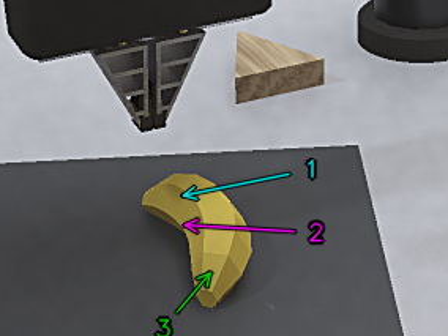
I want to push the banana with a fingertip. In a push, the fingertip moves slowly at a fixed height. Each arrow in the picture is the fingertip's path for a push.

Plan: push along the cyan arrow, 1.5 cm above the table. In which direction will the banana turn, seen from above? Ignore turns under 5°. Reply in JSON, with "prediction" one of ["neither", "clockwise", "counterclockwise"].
{"prediction": "counterclockwise"}
